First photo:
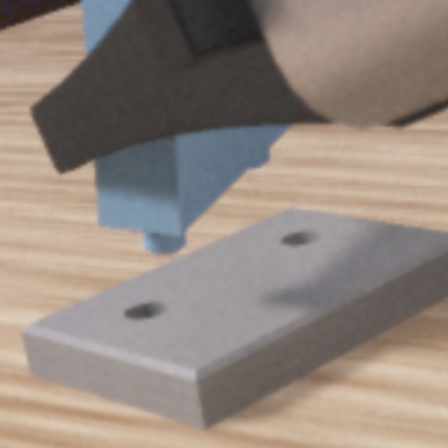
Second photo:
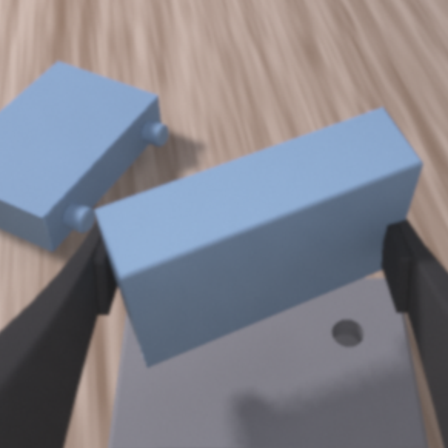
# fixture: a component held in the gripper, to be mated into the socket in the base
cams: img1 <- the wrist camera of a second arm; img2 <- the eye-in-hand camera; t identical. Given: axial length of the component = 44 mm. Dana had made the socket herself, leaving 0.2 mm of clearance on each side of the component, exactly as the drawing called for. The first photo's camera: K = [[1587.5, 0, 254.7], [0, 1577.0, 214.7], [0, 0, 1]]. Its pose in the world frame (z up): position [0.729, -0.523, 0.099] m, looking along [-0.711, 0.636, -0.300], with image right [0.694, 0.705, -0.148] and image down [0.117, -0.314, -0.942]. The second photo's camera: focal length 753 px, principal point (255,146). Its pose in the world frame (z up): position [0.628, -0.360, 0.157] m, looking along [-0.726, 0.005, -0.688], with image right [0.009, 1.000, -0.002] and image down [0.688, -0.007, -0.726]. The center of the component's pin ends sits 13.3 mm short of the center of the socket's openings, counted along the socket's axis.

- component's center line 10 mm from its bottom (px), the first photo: (207,147)
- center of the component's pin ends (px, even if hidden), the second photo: (260,300)
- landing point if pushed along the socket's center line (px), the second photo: (260,335)
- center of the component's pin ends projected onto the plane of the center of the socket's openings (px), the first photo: (222,276)
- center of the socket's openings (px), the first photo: (226,273)
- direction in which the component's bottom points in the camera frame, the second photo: [-0.01, 0.60, 0.80]
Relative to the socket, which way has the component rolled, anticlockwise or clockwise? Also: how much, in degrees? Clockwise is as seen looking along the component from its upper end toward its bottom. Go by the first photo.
24 degrees anticlockwise
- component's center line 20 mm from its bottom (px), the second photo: (261,255)
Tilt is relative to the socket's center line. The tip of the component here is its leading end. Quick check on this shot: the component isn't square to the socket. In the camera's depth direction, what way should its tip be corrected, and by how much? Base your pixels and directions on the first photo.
Toward the camera, 7°
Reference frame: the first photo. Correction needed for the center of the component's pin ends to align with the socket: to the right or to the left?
right
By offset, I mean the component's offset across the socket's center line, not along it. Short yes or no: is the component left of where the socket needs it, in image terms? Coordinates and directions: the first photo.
Yes
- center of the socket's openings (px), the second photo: (266,333)
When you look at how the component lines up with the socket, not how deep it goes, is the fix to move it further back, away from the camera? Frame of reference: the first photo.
Yes
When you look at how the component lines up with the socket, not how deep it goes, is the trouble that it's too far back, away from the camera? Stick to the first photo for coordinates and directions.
No
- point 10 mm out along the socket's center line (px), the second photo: (266,308)
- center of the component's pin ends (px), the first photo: (210,202)
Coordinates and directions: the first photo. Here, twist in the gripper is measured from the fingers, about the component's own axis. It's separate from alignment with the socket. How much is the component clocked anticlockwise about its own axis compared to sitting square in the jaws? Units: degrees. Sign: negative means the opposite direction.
24
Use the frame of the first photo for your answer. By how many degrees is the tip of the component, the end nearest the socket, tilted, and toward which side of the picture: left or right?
6° to the left
